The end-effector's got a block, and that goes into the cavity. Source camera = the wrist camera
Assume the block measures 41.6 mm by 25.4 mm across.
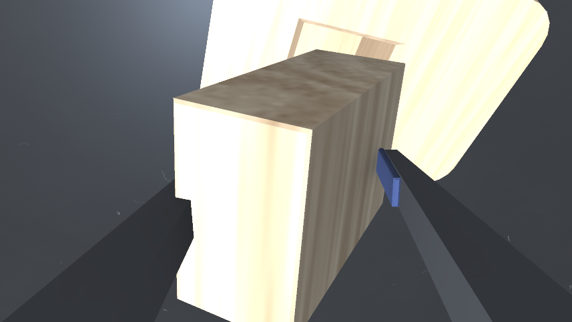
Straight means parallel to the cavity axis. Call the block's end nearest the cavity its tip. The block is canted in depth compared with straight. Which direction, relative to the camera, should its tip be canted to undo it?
Toward the camera

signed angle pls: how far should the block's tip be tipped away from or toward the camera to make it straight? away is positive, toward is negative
-26°

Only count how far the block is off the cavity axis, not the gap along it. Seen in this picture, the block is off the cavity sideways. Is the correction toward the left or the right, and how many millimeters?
Toward the left, 6 mm

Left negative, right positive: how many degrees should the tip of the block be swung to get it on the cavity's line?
-21°

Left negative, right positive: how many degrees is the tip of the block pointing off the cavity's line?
21°

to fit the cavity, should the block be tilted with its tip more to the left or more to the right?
left

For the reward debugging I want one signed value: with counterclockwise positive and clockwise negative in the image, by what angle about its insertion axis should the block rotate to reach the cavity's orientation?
-15°

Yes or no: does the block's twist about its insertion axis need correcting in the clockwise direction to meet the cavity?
Yes
